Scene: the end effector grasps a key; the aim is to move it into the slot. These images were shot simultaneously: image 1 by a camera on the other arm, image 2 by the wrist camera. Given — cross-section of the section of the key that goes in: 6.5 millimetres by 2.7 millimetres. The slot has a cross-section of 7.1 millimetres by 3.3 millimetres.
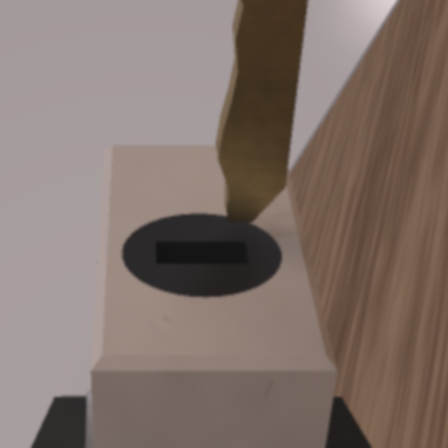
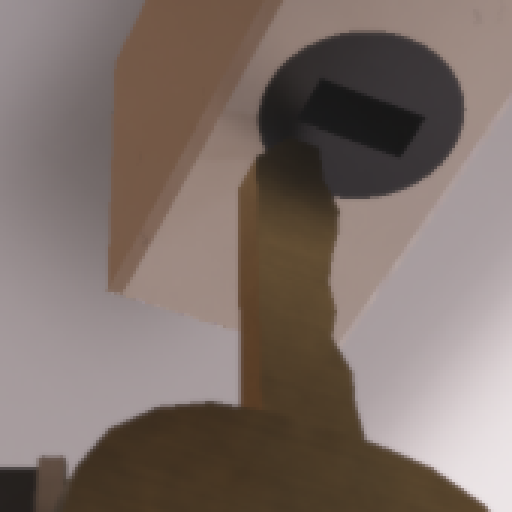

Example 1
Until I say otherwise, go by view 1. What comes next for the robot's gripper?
Shift the key 2.7 mm left and 3.4 mm towards the camera. Then push it straight in.

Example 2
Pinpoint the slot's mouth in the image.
[201, 253]

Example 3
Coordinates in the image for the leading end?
[238, 213]

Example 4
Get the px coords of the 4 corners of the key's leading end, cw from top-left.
[224, 205], [249, 205], [252, 222], [227, 222]

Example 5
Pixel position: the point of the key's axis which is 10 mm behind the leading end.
[249, 89]

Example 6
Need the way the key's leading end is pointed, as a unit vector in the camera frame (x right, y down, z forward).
[-0.02, 0.75, 0.66]

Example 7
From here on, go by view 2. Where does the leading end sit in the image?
[295, 158]

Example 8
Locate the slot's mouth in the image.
[361, 118]

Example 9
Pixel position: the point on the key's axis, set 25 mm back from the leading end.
[308, 467]

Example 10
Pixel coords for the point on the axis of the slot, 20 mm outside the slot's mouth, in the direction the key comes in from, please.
[386, 353]

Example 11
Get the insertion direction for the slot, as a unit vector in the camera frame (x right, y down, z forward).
[-0.04, -0.77, 0.64]

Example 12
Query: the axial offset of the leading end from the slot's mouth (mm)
1.7 mm

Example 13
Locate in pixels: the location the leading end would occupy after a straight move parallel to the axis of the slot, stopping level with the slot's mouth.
[294, 140]

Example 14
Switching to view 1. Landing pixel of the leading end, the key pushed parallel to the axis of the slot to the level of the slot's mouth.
[237, 232]
